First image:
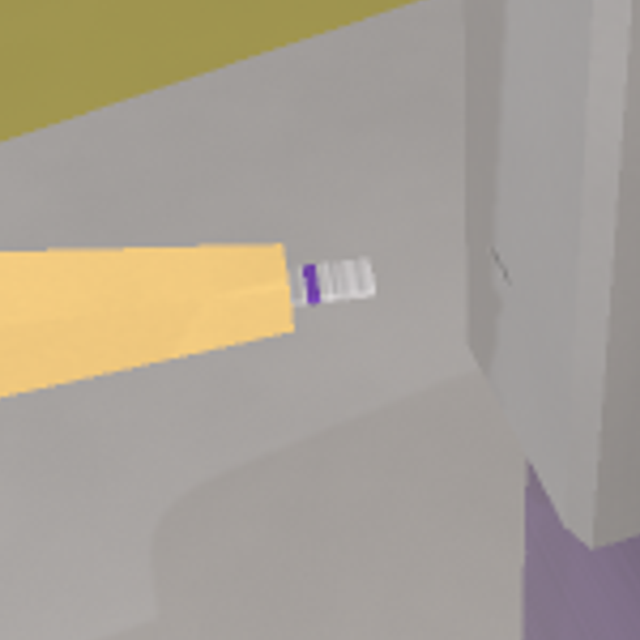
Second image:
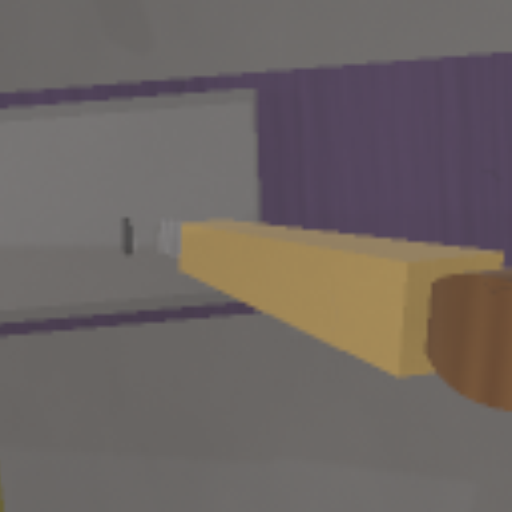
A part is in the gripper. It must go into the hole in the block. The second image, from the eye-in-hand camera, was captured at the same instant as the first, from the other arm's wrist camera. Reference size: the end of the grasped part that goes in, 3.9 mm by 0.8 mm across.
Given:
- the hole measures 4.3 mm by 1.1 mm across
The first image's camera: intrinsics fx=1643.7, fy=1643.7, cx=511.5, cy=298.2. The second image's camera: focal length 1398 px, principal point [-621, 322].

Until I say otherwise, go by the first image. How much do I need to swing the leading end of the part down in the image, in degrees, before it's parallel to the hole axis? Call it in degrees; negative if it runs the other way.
-7

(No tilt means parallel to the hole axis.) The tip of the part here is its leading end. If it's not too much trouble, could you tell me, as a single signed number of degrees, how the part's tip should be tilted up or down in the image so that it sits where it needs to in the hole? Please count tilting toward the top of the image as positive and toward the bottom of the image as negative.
+7°

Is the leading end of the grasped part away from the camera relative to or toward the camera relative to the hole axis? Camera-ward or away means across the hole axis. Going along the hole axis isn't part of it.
Toward

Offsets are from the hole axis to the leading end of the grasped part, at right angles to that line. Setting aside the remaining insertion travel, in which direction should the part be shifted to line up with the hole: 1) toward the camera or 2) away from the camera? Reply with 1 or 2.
2

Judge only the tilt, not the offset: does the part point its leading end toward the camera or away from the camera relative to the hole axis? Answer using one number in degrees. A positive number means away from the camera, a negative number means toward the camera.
-7

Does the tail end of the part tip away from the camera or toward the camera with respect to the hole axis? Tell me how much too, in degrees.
Away, 7°

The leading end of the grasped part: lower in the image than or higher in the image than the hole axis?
Higher

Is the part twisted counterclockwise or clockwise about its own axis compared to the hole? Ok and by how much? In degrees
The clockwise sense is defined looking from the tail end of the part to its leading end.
Hard to tell from this view: probably between 19° clockwise and 9° counterclockwise. A closer look or another angle would help.
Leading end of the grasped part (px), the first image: [372, 276]
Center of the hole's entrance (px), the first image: [498, 263]
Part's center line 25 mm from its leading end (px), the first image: [22, 320]
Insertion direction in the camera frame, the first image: [0.93, -0.25, 0.28]
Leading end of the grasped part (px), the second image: [163, 234]
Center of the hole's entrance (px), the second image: [128, 236]
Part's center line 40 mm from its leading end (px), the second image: [474, 321]
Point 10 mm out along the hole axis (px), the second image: [183, 236]
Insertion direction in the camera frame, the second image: [-0.06, -0.06, 1.00]
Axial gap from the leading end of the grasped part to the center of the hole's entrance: 10 mm
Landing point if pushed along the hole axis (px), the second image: [108, 235]
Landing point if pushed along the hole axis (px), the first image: [500, 244]

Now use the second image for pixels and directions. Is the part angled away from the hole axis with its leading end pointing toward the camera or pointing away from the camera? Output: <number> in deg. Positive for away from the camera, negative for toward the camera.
0

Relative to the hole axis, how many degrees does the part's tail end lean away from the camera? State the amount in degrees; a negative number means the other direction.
0
